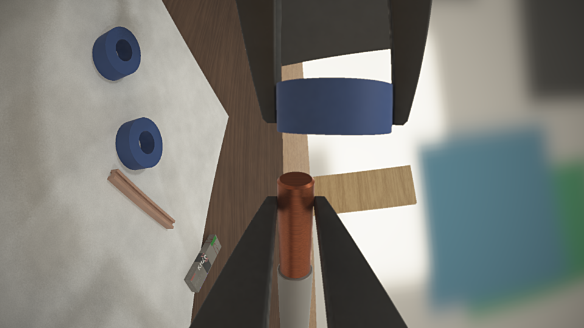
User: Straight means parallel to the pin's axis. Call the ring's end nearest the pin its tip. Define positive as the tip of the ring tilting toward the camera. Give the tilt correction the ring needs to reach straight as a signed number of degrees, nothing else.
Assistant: -13
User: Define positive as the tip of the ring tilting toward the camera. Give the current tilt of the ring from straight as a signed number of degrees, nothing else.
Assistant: 13
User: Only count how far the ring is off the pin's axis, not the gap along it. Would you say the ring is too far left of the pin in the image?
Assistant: No
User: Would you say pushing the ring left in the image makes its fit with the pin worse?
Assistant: No
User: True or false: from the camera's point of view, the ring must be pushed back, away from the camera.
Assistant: True
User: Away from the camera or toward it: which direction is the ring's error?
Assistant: Toward the camera.
